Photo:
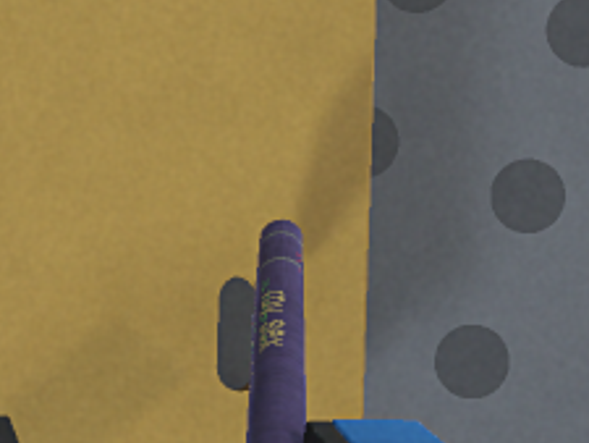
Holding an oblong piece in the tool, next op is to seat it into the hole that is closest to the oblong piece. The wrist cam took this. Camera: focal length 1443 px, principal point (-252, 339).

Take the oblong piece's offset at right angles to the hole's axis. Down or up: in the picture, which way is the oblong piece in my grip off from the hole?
up

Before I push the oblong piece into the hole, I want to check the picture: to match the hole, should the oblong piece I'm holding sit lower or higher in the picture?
lower

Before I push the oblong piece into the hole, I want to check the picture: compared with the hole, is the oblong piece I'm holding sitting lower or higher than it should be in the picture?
higher

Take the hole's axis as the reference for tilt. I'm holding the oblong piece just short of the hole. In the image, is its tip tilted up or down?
Up

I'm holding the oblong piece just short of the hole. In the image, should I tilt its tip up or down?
Down

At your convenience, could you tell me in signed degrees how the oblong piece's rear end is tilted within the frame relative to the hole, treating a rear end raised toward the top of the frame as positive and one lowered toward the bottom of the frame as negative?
-22°

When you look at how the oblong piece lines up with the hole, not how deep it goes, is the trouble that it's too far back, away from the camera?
Yes

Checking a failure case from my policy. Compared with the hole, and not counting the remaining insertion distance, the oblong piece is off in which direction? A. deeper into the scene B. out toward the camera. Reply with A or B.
A

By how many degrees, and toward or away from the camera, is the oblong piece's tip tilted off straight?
21 degrees, away from the camera.

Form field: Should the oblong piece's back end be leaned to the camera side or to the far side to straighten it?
The back end should be leaned 21° to the far side.
